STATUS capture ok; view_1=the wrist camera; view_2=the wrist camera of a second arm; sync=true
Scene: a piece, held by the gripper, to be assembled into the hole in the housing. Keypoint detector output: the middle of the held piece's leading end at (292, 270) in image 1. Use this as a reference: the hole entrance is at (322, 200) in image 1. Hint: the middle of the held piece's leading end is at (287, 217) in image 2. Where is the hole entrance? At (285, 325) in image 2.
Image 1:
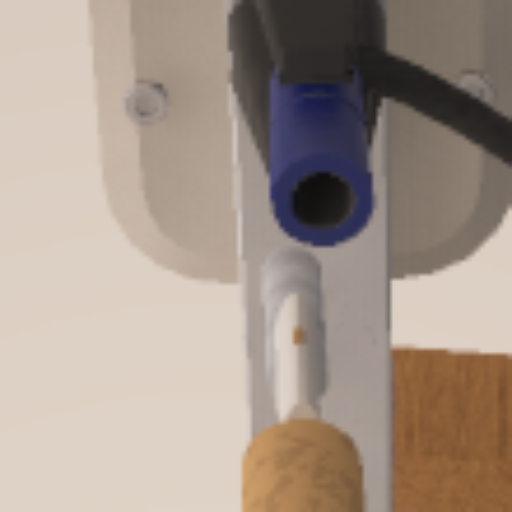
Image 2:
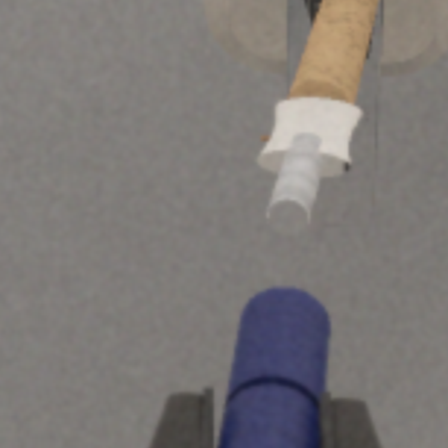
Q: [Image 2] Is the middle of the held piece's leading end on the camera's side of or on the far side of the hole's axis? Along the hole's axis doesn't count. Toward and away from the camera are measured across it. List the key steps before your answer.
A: Image 2: tip at (287, 217), hole at (285, 325)
Image 1: tip at (292, 270), hole at (322, 200)
Let g be the gap along the axis, d the offset away from image 2's camera, and s the offset to the right in image 2
s ≈ -1.0 mm
In image 2 it looks 9.3 mm out along the axis: 0.56 g - 0.83 d - 0.01 s = 9.3
In image 1 it looks -2.2 mm across the axis (right is positive): 1.0 d + 0.04 s = -2.2
Solving: g = 13.4 mm, d = -2.2 mm
Final answer: Camera's side
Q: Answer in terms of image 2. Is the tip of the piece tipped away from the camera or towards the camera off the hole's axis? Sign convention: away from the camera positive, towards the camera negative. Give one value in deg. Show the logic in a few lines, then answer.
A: Tip at (287, 217)
50 mm back along its center line: (344, 22)
If it were straight, that would be at (316, 16)
The difference has a component of 2.2 px away from the camera
At about 7.8 px/mm, that's 2.2 / 7.8 = 0.3 mm
Its rear end leans asin(0.3 / 50) = 0° that way
Final answer: 0
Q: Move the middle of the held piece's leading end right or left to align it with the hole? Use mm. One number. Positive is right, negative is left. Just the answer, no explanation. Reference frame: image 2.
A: 1.0
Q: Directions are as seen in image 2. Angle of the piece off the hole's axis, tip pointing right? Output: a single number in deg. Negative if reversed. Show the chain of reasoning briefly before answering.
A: Tip at (287, 217)
50 mm back along its center line: (344, 22)
If it were straight, that would be at (316, 16)
The difference has a component of 28.1 px right
At about 8.48 px/mm, that's 28.1 / 8.48 = 3.3 mm
Its rear end leans asin(3.3 / 50) = 4° that way, so its tip points left
Final answer: -4
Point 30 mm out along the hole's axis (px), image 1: (334, 401)
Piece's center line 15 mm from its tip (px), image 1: (298, 391)
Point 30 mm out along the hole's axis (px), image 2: (307, 156)
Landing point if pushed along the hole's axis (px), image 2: (275, 300)
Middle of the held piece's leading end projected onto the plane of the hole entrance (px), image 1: (289, 191)
